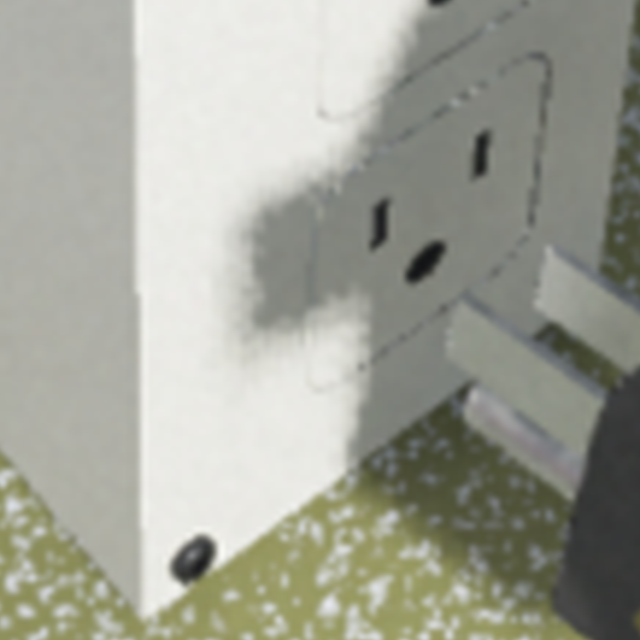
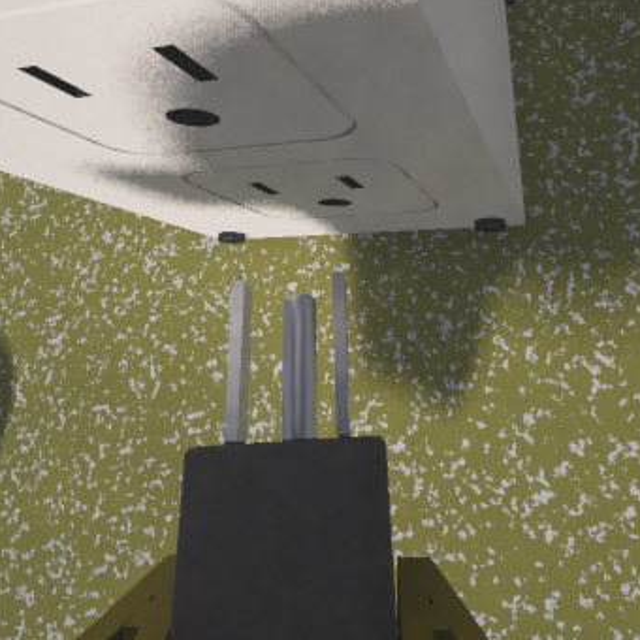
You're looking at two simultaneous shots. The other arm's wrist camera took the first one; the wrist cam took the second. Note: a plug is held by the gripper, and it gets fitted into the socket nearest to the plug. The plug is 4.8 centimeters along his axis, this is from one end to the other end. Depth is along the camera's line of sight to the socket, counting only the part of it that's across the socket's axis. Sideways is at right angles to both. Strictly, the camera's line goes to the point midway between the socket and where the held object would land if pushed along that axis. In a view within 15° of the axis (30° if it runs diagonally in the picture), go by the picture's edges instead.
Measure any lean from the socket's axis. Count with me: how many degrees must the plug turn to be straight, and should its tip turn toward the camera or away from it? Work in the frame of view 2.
7.6 degrees, toward the camera.
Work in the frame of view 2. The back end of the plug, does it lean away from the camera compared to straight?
No
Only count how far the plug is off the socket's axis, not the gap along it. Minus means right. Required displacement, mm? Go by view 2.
-3 mm
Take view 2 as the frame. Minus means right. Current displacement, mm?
3 mm
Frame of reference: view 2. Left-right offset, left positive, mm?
3 mm
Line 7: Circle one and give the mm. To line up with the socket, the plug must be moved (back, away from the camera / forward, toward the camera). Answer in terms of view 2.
Forward, toward the camera, 3 mm
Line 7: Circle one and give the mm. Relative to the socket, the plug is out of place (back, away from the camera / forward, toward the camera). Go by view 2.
Back, away from the camera, 3 mm
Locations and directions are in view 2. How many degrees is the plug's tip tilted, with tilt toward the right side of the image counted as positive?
-2.8°
